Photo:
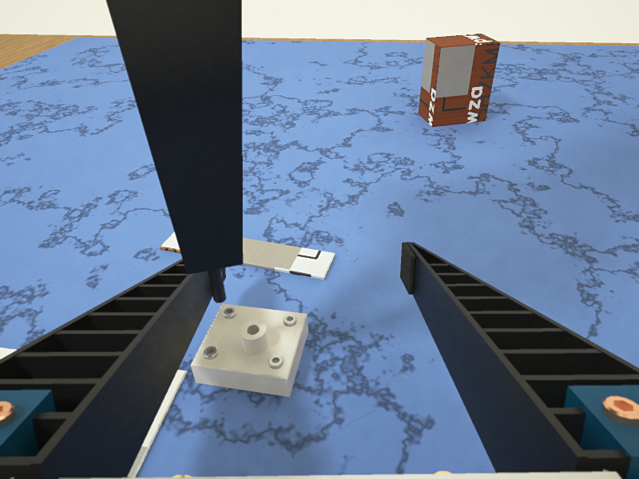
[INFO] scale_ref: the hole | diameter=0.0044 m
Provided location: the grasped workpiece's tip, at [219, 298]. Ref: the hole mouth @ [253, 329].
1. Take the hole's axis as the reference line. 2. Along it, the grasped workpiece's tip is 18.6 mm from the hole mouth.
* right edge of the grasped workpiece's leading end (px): [226, 296]
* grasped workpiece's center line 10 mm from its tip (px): [215, 278]
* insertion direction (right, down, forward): [0.02, 0.81, 0.59]
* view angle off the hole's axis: 43.2°
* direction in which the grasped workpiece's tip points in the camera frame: [-0.04, 0.71, 0.70]
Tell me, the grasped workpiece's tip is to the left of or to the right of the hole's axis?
left
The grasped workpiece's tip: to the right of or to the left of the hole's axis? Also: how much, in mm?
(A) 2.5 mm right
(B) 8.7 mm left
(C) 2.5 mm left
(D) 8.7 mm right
B
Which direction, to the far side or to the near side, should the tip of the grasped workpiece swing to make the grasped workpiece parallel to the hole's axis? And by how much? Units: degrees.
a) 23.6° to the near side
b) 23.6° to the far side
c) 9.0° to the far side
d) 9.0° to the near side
d
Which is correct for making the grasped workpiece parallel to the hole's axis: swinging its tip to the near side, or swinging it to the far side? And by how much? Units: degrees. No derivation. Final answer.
9.0° to the near side
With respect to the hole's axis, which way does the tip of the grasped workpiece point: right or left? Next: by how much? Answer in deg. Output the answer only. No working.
0.9° left
